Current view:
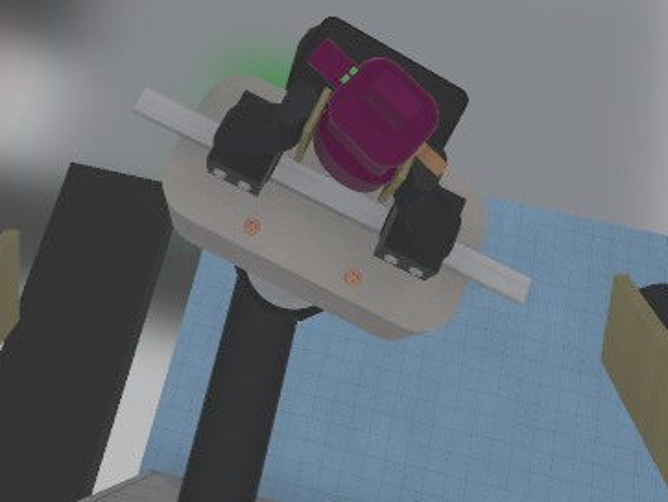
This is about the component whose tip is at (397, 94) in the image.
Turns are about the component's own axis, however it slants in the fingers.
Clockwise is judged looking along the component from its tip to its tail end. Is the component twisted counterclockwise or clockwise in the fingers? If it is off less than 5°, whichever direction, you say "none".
clockwise
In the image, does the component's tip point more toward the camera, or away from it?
toward
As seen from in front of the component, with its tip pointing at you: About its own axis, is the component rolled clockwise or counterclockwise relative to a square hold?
clockwise
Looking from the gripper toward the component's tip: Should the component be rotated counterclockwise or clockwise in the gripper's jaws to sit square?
clockwise
